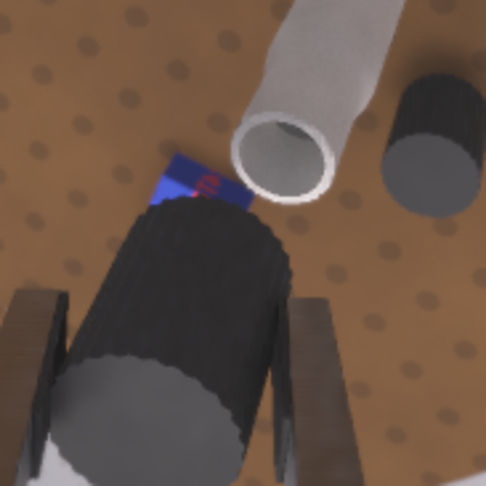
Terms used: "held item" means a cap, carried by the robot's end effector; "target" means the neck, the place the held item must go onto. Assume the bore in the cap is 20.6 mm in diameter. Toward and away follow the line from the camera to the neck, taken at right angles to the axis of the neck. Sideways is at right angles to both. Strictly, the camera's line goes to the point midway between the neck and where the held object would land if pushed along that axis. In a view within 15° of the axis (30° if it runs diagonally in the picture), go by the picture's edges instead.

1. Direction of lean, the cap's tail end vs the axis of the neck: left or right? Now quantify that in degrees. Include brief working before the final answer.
Leading end at (208, 265)
20 mm back along its center line: (165, 376)
If it were straight, that would be at (156, 372)
The difference has a component of 9.2 px right
At about 7.65 px/mm, that's 9.2 / 7.65 = 1.2 mm
Its tail end leans asin(1.2 / 20) = 3° that way, so its leading end points left
=> Right, 3°
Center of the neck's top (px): (281, 159)
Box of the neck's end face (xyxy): [230, 112, 334, 205]
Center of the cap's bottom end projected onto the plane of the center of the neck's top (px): (261, 153)
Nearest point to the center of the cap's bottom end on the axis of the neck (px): (231, 272)
